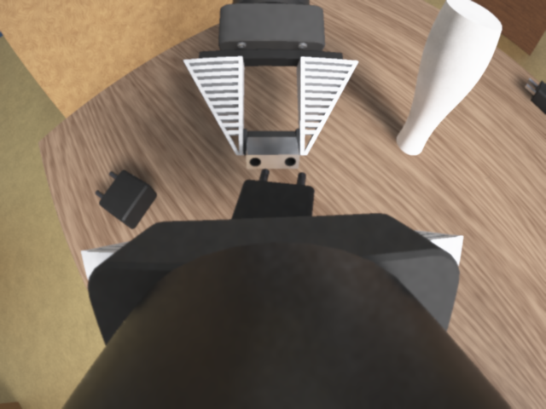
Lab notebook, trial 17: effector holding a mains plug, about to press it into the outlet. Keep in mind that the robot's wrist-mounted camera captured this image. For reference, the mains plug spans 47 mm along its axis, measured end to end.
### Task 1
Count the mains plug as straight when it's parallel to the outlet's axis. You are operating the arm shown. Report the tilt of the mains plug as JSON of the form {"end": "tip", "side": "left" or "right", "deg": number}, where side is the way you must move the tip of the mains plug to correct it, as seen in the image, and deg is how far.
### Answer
{"end": "tip", "side": "left", "deg": 12}
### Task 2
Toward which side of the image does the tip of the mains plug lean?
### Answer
Right
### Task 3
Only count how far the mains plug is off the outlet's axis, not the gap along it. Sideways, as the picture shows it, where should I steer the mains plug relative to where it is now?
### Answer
Further left
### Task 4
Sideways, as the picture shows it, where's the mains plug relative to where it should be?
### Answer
Too far right
